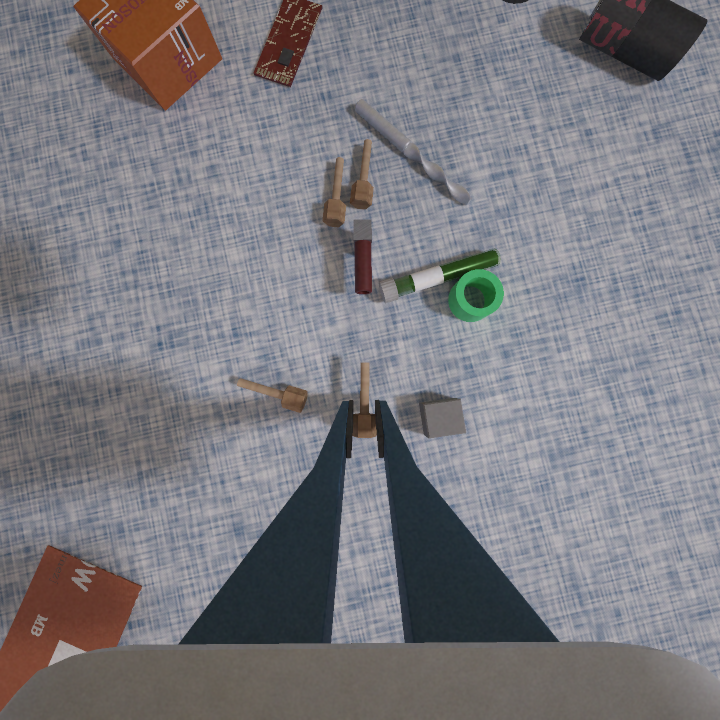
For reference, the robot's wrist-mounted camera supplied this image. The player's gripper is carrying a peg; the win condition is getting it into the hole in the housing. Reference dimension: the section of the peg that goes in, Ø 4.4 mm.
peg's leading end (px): (364, 362)
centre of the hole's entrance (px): (363, 292)
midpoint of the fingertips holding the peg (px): (364, 408)
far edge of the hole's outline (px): (363, 294)
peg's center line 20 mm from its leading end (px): (364, 403)
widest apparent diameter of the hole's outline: 11 px
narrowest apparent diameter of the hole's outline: 3 px
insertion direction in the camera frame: [-0.01, -1.00, 0.08]
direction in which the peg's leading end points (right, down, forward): [0.01, -1.00, 0.06]
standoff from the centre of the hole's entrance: 34.8 mm
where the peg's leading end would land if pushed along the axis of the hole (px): (363, 292)
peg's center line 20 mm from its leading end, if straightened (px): (365, 403)
